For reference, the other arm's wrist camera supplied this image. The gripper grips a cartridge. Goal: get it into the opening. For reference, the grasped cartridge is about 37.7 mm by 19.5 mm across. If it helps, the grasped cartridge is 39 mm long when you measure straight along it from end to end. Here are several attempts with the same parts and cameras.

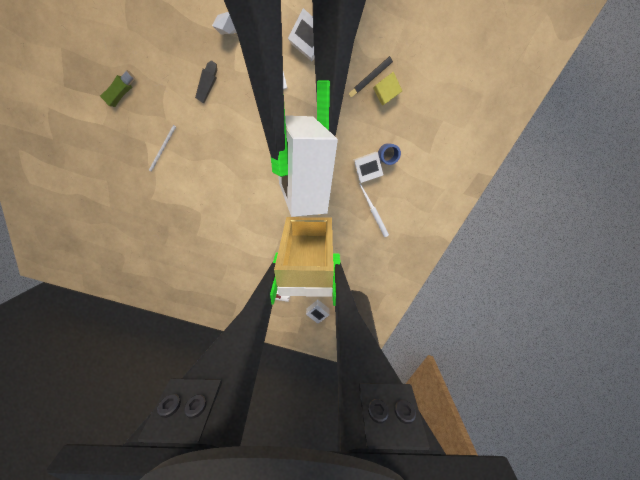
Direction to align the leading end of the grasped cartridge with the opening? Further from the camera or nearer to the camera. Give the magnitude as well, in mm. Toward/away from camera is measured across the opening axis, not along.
Nearer, 8.0 mm
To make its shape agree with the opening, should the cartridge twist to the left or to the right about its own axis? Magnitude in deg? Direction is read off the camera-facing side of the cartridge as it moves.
Left, 18°
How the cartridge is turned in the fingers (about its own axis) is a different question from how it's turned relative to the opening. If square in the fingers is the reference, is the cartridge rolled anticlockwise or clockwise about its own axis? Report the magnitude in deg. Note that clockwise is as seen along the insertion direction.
Clockwise, 21°
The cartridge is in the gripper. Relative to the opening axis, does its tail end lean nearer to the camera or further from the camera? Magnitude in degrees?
0°

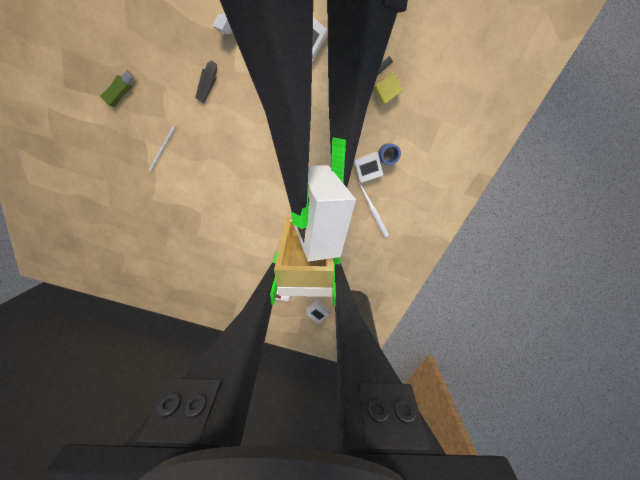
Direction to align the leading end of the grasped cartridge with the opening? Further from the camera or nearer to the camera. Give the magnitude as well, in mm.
Further, 0.8 mm
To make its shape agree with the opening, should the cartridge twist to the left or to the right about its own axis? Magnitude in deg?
Left, 20°
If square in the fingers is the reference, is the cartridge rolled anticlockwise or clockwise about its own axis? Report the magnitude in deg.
Clockwise, 28°

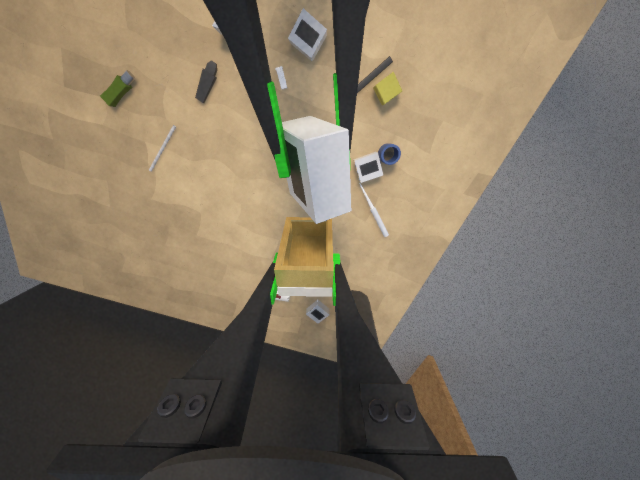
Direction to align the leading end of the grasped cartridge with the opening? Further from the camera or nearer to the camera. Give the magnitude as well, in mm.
Further, 0.5 mm
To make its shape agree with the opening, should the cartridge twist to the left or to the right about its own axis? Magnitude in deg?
Left, 27°
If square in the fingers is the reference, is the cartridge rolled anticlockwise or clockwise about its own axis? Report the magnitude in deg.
Anticlockwise, 27°
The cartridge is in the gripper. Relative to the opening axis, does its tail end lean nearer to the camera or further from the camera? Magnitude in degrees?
Further, 1°
